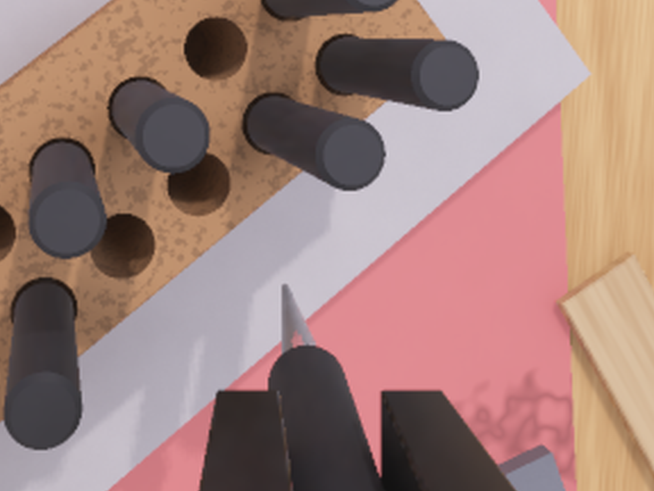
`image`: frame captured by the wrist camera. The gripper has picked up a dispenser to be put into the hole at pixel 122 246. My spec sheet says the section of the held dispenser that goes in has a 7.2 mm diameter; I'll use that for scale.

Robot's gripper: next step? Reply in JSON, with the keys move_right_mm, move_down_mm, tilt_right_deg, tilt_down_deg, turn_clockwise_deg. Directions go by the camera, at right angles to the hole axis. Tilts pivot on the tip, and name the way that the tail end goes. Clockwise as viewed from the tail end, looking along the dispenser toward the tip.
{"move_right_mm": -31.1, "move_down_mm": -7.7, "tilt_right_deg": 11, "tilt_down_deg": 0, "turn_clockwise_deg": 0}
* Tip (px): [285, 287]
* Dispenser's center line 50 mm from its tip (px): [306, 379]
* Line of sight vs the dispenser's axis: 15.3°
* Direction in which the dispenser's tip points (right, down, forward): [0.00, 0.00, 1.00]
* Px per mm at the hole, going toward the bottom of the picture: 5.1
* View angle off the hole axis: 13.1°
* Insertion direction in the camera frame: [-0.18, 0.00, 0.98]
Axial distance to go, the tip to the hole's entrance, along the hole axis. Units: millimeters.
Hard to tell when looking along the axis: about 0 to 21 mm. A side view would help.
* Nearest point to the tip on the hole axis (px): [125, 254]
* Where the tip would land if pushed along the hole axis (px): [276, 277]
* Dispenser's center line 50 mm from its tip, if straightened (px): [368, 376]
